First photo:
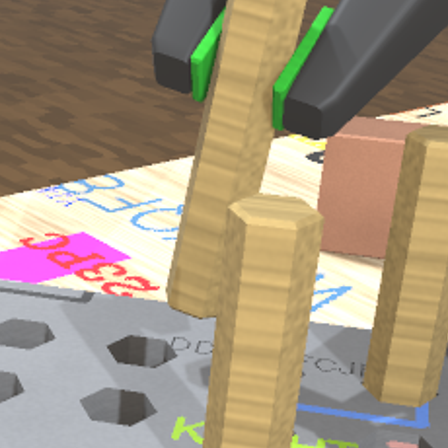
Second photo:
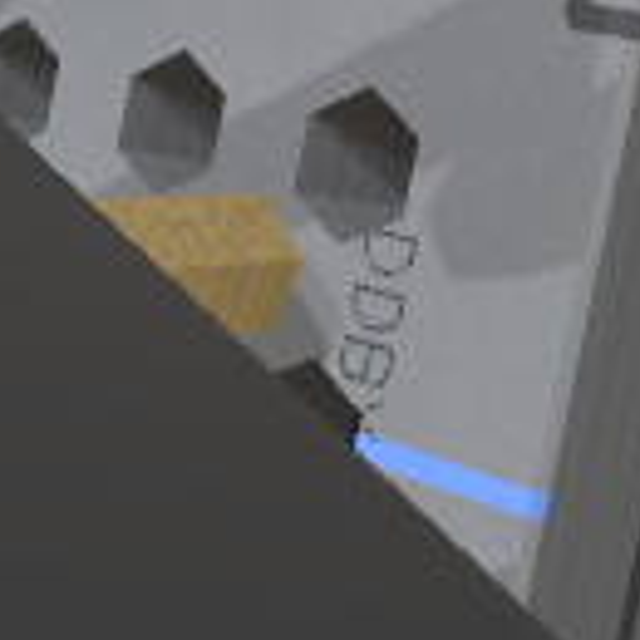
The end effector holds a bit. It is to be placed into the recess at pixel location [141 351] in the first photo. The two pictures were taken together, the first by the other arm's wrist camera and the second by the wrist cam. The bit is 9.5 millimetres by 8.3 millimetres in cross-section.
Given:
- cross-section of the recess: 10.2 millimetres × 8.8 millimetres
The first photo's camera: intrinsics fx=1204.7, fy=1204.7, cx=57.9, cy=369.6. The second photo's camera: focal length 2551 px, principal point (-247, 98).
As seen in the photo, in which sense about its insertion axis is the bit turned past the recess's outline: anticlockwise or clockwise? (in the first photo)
clockwise
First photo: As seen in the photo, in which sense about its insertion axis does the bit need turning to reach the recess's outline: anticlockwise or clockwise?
anticlockwise
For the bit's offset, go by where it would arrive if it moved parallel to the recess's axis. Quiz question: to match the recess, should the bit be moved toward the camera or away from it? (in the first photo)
Away from it
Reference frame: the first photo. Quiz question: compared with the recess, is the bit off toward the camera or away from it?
Toward it
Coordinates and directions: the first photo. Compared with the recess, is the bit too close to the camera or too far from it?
Too close
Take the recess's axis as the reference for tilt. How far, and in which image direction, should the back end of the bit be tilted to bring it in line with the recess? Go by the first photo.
7° to the left
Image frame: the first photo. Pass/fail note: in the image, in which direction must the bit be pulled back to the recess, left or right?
Left
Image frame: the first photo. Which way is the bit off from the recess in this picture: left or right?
right
